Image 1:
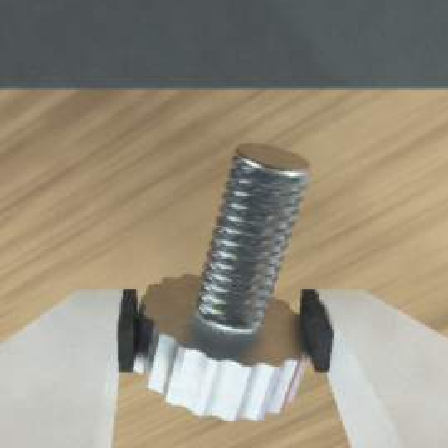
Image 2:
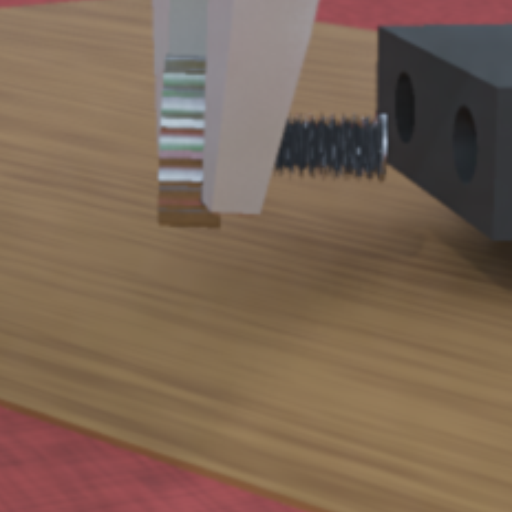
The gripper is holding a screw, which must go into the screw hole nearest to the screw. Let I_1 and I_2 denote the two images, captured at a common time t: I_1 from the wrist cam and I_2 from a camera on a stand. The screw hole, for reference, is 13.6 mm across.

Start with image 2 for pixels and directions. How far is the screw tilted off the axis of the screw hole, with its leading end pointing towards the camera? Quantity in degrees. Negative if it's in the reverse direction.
11
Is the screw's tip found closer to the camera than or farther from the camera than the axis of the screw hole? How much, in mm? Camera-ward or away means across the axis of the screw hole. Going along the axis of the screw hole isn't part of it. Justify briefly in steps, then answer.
Image 2: leading end at (385, 148), screw hole at (464, 144)
Image 1: leading end at (273, 156), screw hole at (316, 65)
Let g be the gap along the axis, d the offset away from image 2's camera, and s the offset downward in image 2
s ≈ 0.1 mm
In image 2 it looks 13.5 mm out along the axis: 0.95 g + 0.31 d = 13.5
In image 1 it looks -4.7 mm across the axis (right is positive): -1.0 d + 0.01 s = -4.7
Solving: g = 12.7 mm, d = 4.7 mm
Answer: farther, 4.7 mm
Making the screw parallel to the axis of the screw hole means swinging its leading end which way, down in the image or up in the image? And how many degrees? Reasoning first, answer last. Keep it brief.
Leading end at (385, 148)
30 mm back along its center line: (206, 141)
If it were straight, that would be at (209, 154)
The difference has a component of 12.9 px up in the image
At about 6.0 px/mm, that's 12.9 / 6.0 = 2.2 mm
Its tail end leans asin(2.2 / 30) = 4° that way, so its leading end points down in the image
Answer: up, 4°
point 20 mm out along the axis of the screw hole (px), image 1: (301, 206)
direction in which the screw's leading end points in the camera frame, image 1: [0.21, -0.85, -0.48]
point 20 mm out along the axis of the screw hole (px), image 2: (350, 148)
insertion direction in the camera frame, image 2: [0.93, -0.03, 0.37]
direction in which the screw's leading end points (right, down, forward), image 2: [0.98, 0.04, 0.17]
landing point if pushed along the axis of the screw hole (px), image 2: (456, 145)
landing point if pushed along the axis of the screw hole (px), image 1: (280, 63)
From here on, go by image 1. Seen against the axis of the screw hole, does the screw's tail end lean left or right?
left
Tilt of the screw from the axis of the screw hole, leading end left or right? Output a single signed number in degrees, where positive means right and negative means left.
11
